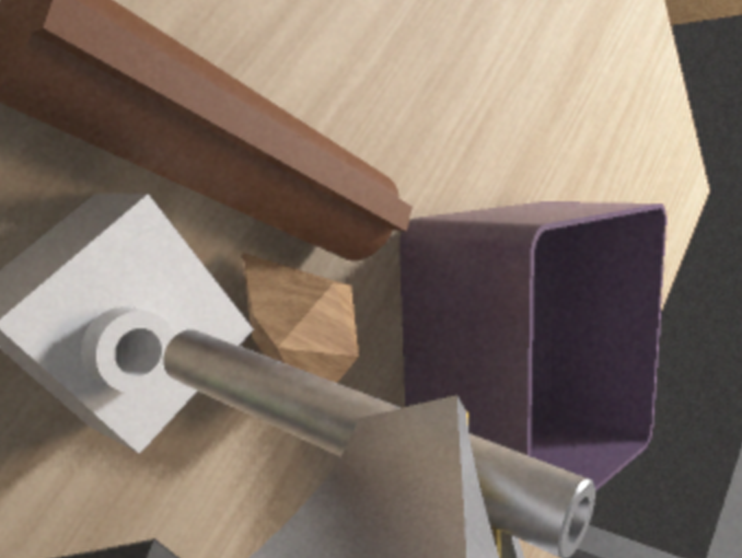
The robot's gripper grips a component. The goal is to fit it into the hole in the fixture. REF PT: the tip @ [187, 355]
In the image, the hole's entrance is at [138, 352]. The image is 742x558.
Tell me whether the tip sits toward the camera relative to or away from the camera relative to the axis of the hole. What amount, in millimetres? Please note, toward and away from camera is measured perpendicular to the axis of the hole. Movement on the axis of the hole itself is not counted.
4.9 mm toward
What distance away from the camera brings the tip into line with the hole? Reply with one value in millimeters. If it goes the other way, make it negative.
4.9
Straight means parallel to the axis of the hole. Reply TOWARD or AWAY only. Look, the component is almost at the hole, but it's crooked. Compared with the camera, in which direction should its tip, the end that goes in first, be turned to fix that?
AWAY
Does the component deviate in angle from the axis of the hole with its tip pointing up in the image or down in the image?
up
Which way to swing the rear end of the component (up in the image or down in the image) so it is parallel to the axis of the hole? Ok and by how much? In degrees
3° up
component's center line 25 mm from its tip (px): [259, 385]
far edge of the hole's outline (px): [160, 359]
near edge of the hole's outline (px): [116, 345]
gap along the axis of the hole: 30.1 mm
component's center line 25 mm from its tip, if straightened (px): [251, 375]
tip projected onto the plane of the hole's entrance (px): [126, 336]
